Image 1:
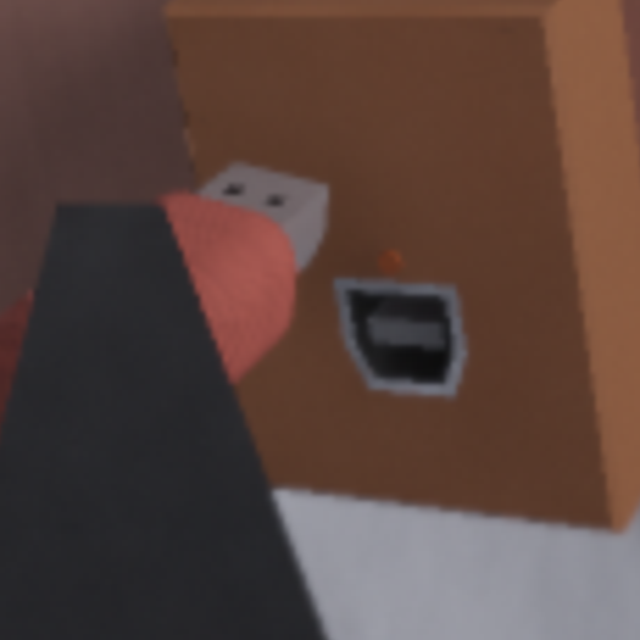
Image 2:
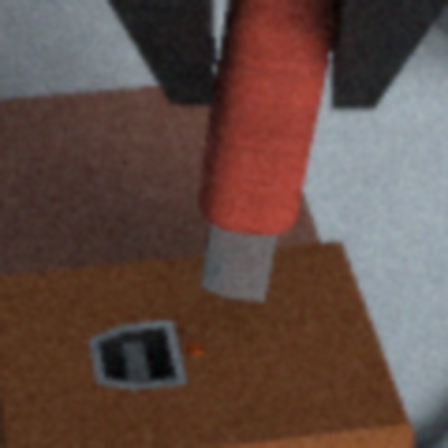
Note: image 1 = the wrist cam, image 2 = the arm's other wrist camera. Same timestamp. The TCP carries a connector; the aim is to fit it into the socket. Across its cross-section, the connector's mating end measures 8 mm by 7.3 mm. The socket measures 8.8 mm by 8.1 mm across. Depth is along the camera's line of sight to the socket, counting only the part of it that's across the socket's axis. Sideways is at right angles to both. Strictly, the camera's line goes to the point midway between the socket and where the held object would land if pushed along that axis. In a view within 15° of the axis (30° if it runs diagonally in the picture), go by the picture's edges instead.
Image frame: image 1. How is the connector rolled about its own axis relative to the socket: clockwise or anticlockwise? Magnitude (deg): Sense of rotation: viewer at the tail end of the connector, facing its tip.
13 degrees clockwise
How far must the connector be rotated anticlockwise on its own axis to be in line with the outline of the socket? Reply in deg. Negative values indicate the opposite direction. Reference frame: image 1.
13
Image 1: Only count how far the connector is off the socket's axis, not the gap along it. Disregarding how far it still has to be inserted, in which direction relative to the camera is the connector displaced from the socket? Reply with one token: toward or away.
toward
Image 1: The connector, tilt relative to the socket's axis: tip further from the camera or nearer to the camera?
further
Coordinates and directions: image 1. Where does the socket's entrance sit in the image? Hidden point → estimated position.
(402, 337)
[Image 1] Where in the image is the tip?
(279, 215)
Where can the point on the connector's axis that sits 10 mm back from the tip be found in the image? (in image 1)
(228, 258)
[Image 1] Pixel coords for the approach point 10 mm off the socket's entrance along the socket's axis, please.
(355, 397)
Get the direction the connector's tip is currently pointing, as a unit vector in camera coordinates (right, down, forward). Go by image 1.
[0.47, -0.20, 0.86]
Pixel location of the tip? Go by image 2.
(233, 276)
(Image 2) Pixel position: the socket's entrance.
(136, 356)
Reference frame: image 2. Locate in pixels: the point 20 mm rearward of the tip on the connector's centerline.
(257, 142)
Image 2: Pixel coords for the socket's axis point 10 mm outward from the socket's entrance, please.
(134, 290)
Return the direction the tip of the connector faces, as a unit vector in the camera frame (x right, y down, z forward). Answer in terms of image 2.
[-0.14, 0.74, 0.66]
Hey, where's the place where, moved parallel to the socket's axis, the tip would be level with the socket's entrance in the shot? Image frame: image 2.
(232, 304)
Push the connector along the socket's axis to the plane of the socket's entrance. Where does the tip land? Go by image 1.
(301, 192)
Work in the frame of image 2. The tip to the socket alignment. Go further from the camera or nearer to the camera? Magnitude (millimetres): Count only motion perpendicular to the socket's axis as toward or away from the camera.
9.0 mm nearer
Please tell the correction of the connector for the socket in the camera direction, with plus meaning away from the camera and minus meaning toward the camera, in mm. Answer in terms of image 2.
-9.0 mm
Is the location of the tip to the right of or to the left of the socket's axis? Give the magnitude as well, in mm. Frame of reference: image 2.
11.2 mm right
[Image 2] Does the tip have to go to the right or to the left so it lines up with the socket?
left
